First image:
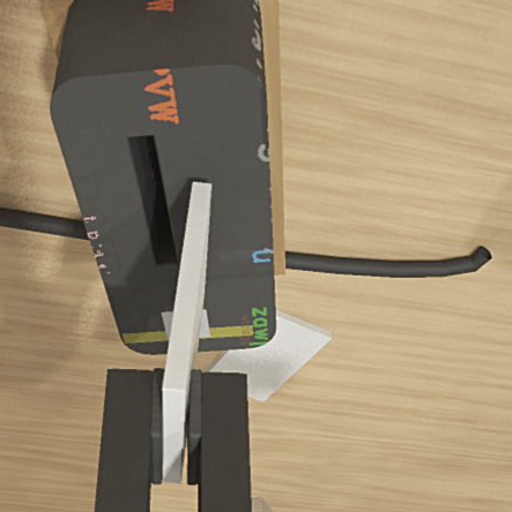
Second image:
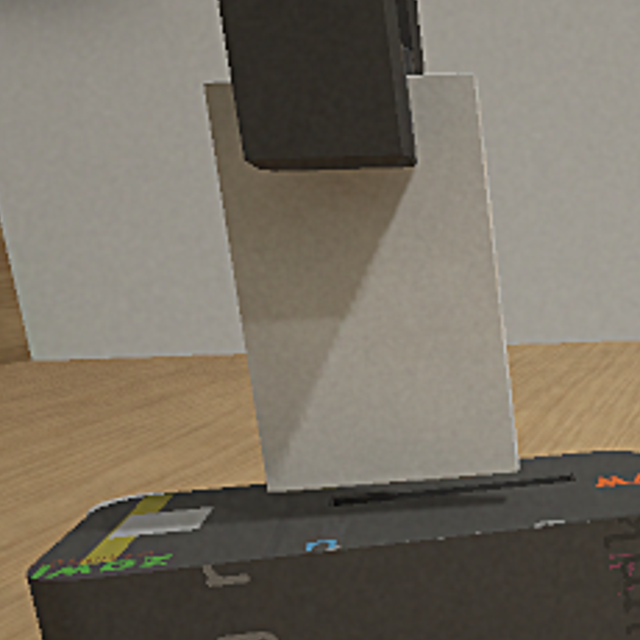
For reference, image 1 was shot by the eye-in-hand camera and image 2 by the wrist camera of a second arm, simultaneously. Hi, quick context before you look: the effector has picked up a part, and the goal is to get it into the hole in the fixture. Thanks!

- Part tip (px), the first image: (199, 243)
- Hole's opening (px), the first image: (155, 206)
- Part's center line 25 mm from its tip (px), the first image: (187, 331)
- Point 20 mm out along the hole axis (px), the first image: (151, 275)
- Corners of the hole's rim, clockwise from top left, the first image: (127, 138), (153, 136), (178, 263), (156, 265)
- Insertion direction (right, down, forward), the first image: [-0.01, -0.85, 0.53]
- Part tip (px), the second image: (397, 480)
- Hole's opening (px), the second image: (455, 488)
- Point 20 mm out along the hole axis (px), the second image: (438, 350)
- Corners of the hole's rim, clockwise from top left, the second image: (333, 497), (569, 473), (573, 480), (330, 506)
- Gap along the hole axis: 4.0 mm
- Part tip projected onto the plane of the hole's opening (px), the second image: (401, 509)
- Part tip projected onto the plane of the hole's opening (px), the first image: (199, 230)
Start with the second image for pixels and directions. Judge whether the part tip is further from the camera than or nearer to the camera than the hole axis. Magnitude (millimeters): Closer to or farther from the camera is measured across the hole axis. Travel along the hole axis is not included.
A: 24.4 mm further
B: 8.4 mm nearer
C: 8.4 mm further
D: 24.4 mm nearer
B
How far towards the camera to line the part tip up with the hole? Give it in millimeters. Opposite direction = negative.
-8.4
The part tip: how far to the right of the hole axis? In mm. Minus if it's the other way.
-7.5
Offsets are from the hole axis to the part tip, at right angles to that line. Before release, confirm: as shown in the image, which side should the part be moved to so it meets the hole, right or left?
Right
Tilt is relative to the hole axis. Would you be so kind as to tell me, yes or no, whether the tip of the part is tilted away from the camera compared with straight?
No
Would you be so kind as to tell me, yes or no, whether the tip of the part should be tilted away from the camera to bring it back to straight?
Yes
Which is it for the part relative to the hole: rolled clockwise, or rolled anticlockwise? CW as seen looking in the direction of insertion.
Clockwise
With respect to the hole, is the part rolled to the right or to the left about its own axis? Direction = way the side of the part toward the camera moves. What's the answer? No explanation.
Left
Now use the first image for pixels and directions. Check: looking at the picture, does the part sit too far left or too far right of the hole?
Too far right
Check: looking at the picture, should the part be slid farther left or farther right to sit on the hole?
Farther left
